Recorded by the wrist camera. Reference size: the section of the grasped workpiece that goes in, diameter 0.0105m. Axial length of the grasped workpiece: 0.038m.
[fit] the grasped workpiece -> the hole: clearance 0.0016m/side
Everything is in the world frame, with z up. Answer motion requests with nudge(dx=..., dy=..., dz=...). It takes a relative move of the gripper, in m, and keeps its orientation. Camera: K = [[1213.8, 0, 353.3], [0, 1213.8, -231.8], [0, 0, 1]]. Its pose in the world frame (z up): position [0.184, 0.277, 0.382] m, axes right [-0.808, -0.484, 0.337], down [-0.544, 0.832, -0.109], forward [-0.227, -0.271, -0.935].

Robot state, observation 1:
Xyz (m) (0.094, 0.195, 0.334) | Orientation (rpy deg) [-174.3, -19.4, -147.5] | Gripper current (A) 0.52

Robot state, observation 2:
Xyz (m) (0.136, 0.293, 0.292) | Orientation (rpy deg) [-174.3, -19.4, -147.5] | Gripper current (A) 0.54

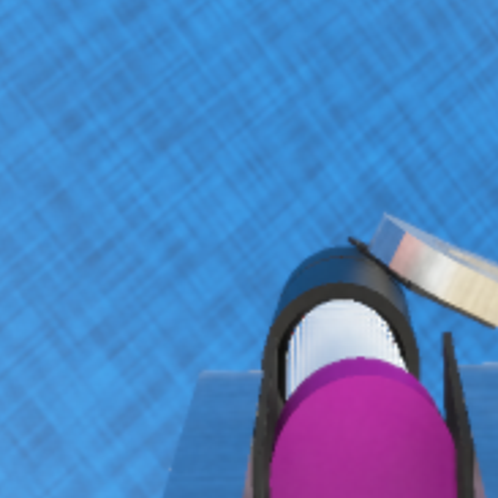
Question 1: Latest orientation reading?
[-174.3, -19.4, -147.5]
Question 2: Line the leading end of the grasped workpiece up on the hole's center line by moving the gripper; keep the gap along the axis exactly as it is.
nudge(dx=-0.001, dy=0.003, dz=0.000)
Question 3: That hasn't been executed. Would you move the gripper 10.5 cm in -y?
nudge(dx=0.000, dy=-0.105, dz=0.000)
